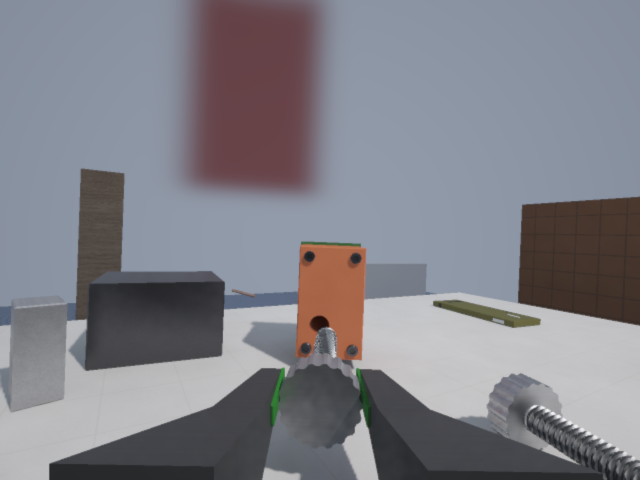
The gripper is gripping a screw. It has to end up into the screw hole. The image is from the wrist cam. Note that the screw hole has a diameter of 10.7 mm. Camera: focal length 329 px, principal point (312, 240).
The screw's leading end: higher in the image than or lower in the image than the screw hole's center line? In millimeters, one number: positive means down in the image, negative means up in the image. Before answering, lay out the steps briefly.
Tip at (326, 337), screw hole at (319, 325)
Gap along the axis ≈ 20.1 mm
Pushed straight in, it lands at (325, 326)
Its miss has a component of 0.8 px down in the image
Scale that way ≈ 1.86 px/mm
Offset = 0.8 / 1.86 = 0.4 mm
Answer: +0.4

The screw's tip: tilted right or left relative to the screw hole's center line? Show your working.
Tip at (326, 337)
50 mm back along its center line: (321, 383)
If it were straight, that would be at (329, 383)
The difference has a component of 7.4 px left
At about 3.1 px/mm, that's 7.4 / 3.1 = 2.4 mm
Its rear end leans asin(2.4 / 50) = 3° that way, so its tip points right
Answer: right

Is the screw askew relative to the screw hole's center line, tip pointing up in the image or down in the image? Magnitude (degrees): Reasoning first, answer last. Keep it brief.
Tip at (326, 337)
50 mm back along its center line: (321, 383)
If it were straight, that would be at (329, 383)
The difference has a component of 0.1 px up in the image
At about 3.09 px/mm, that's 0.1 / 3.09 = 0.0 mm
Its rear end leans asin(0.0 / 50) = 0° that way
Answer: 0°

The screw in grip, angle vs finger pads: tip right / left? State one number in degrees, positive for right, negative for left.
+3
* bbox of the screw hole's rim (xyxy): [309, 315, 329, 335]
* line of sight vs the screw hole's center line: 15°
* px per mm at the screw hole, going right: 1.9
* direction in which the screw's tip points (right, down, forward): [0.07, 0.00, 1.00]
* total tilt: 3°
